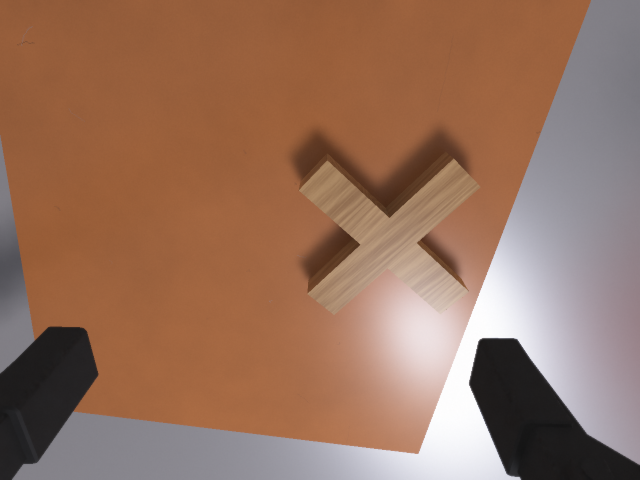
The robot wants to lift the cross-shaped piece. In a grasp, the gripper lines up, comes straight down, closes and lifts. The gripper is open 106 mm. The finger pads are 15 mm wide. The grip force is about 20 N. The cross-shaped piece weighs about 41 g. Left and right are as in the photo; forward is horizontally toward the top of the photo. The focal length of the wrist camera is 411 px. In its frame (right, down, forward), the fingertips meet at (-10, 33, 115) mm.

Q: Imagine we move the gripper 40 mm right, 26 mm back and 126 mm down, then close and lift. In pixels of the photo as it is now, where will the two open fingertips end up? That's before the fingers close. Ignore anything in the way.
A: (283, 244) and (465, 248)

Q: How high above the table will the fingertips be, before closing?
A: 5 mm

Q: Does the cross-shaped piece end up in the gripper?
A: Yes.

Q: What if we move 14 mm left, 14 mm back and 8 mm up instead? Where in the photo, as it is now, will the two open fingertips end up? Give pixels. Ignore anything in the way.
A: (40, 410) and (421, 420)

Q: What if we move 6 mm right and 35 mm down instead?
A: (162, 286) and (458, 293)

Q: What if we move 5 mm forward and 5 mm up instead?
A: (80, 348) and (481, 359)

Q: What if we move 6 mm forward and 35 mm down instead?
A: (140, 272) and (443, 279)

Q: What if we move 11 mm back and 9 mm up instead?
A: (85, 408) and (477, 418)

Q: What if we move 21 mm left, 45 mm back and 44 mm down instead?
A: (123, 365) and (372, 371)
